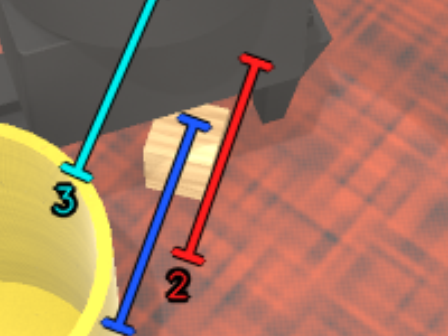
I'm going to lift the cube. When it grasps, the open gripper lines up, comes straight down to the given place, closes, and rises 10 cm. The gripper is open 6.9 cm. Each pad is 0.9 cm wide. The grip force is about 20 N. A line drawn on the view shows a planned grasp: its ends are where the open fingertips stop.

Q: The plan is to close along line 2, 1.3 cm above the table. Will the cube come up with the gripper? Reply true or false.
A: true
